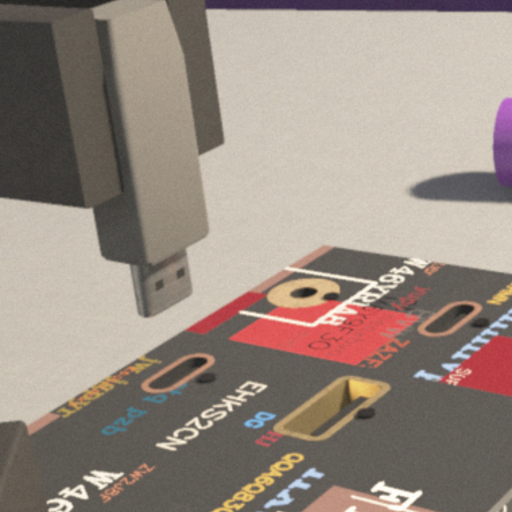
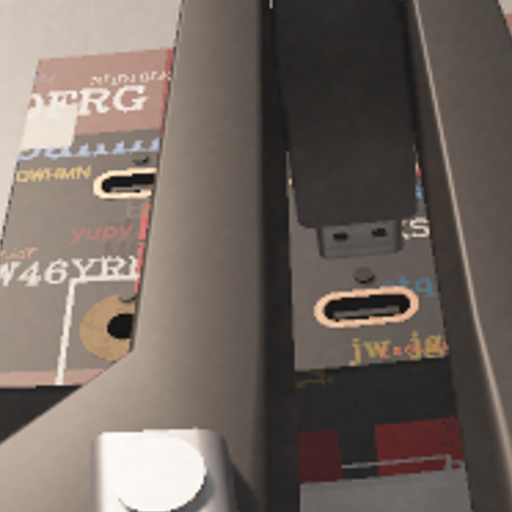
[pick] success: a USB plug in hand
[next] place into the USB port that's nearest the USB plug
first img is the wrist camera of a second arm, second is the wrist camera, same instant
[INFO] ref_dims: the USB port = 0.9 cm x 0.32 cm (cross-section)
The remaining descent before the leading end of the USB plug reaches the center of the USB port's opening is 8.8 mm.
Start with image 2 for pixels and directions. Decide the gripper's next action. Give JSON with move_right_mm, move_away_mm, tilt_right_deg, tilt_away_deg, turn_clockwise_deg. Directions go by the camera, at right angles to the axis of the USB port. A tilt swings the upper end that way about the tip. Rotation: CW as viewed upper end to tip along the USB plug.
{"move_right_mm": 0.0, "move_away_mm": 0.1, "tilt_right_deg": 0, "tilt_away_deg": 0, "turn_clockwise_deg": 0}
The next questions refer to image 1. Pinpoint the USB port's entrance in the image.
[178, 373]
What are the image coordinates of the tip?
[166, 304]
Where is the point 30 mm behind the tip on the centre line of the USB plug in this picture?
[123, 45]
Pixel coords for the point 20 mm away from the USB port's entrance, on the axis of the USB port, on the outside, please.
[151, 211]
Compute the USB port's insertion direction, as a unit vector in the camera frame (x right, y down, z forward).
[0.09, 0.91, 0.41]
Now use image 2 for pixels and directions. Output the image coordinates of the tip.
[361, 249]
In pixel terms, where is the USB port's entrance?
[366, 307]
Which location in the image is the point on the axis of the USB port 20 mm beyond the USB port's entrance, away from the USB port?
[352, 164]
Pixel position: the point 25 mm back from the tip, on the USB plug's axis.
[340, 45]
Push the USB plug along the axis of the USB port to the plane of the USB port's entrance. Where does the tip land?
[367, 307]
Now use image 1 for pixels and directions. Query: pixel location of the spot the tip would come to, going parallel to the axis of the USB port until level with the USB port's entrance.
[177, 373]
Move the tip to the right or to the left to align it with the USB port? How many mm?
0 mm
